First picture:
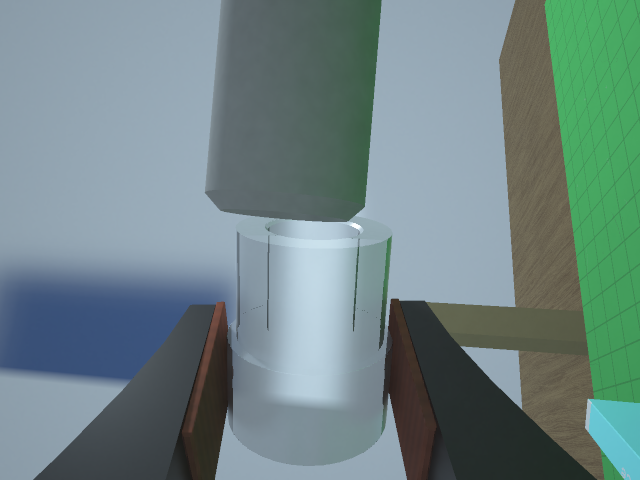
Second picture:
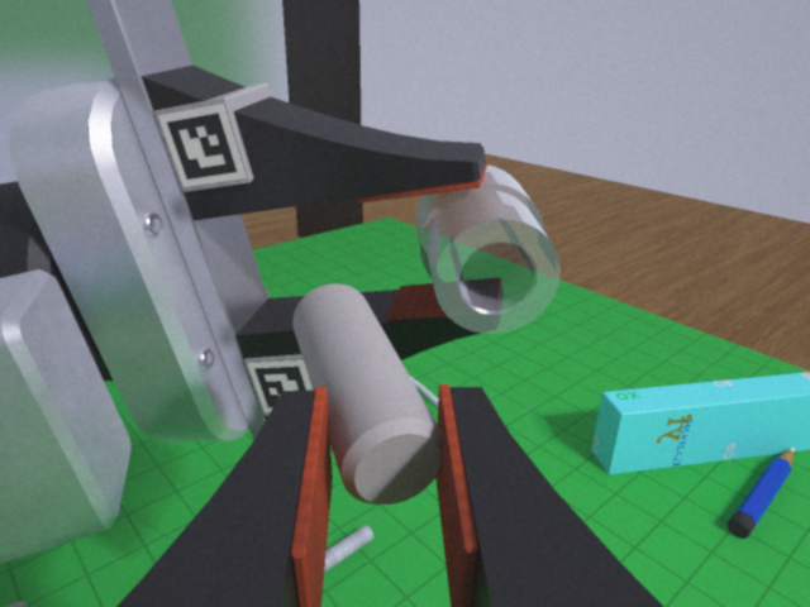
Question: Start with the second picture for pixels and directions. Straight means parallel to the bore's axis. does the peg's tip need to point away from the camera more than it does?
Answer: yes
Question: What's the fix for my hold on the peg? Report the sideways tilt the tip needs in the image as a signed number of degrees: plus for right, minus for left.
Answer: 15°
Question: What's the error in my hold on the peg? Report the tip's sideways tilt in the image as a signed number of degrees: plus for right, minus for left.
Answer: -15°
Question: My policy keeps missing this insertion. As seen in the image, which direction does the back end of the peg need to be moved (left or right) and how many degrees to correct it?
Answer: Left, 15 degrees
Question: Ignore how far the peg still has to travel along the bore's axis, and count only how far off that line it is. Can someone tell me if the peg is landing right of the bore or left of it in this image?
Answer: It's landing left of it.
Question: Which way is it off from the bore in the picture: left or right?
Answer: Left
